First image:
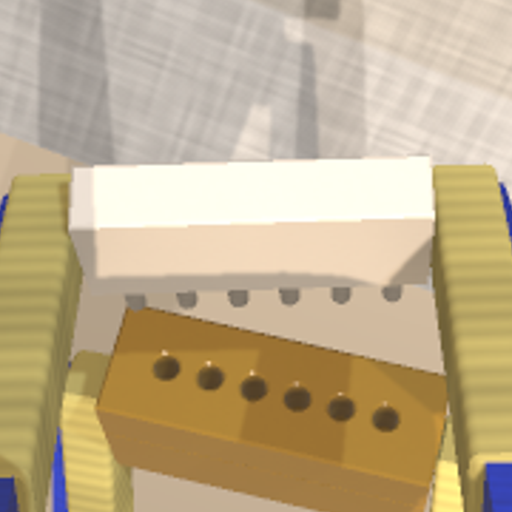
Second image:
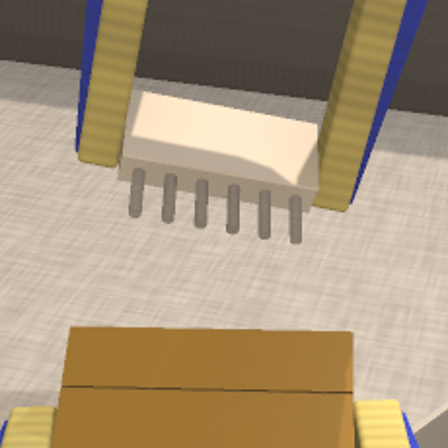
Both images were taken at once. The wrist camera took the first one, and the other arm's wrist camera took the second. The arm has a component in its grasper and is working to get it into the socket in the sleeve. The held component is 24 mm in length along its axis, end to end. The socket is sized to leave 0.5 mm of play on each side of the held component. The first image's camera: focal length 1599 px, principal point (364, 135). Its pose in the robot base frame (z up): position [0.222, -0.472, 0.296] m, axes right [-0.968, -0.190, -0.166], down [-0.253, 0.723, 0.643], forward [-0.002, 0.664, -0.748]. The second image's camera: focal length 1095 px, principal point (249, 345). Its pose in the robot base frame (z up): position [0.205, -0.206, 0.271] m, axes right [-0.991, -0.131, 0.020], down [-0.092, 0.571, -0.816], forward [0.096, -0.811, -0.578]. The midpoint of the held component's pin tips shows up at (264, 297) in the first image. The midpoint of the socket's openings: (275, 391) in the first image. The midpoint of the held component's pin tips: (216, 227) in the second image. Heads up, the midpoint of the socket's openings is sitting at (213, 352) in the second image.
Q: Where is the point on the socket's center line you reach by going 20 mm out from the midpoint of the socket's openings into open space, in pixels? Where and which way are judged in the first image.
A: (271, 332)

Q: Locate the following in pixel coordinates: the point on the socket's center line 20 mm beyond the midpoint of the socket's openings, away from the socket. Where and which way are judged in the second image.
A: (221, 240)

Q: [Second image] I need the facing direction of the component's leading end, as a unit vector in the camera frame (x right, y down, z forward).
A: [-0.01, 0.82, -0.57]

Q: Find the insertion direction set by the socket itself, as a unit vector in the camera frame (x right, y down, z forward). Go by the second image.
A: [-0.04, 0.84, -0.54]

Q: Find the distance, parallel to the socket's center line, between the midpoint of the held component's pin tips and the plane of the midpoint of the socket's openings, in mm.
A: 24.1 mm

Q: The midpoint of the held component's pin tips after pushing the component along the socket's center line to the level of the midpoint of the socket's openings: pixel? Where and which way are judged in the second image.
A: (206, 360)

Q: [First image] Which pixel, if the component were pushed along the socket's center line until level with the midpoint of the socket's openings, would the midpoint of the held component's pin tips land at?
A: (270, 373)

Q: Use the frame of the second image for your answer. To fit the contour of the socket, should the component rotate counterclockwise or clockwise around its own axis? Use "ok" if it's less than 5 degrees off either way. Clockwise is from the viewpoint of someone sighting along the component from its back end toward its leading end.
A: Clockwise

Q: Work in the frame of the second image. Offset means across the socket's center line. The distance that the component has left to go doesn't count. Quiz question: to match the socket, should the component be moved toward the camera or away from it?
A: Toward it

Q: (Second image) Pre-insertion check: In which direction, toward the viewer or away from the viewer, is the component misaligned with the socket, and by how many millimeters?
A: Away from the viewer, 2.1 mm
